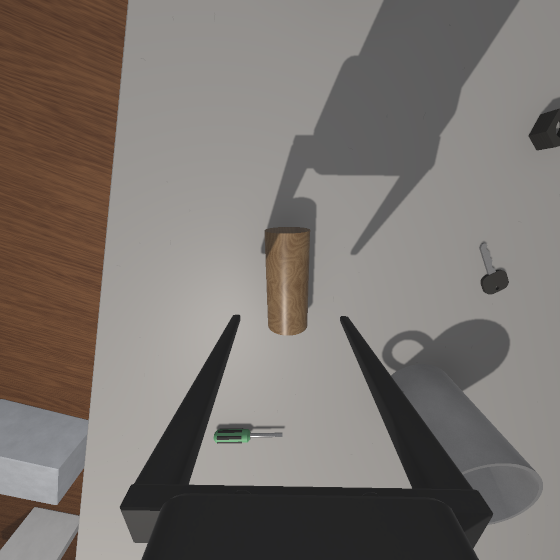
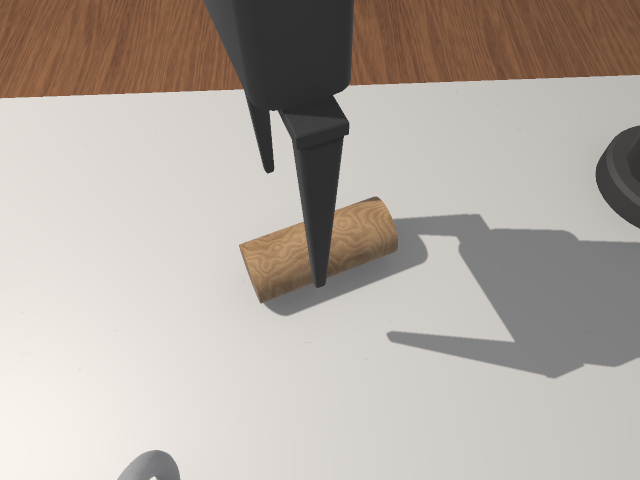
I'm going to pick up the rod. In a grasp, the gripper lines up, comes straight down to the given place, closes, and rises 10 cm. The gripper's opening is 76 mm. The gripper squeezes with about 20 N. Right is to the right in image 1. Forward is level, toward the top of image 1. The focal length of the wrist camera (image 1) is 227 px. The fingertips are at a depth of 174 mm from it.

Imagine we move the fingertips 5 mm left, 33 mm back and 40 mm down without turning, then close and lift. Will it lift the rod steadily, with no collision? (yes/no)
no

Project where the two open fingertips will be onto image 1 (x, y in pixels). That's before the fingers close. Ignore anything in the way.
(244, 325) and (322, 326)
